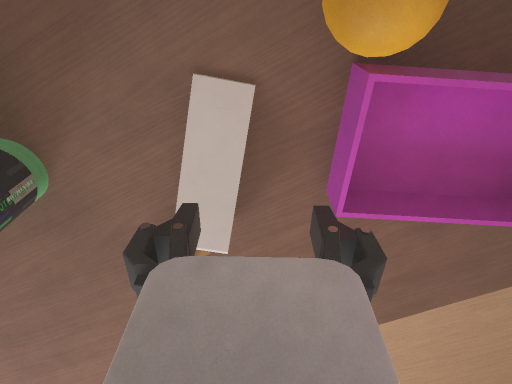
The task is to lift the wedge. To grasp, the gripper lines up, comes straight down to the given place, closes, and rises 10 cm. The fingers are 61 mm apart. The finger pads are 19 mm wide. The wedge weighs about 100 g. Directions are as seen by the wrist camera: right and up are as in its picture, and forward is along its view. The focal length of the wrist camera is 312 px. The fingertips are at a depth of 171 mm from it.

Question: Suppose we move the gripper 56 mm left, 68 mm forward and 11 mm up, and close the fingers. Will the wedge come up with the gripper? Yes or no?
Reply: No

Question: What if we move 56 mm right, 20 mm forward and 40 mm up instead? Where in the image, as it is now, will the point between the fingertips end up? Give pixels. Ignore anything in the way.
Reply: (347, 151)

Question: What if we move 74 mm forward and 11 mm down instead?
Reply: (255, 224)

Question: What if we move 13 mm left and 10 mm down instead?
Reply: (231, 237)

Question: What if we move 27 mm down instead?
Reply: (255, 267)

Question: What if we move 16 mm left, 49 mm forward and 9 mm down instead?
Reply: (232, 226)

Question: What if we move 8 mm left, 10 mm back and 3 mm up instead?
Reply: (240, 214)

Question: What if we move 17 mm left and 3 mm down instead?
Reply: (225, 224)

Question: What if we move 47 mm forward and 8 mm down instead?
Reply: (255, 224)
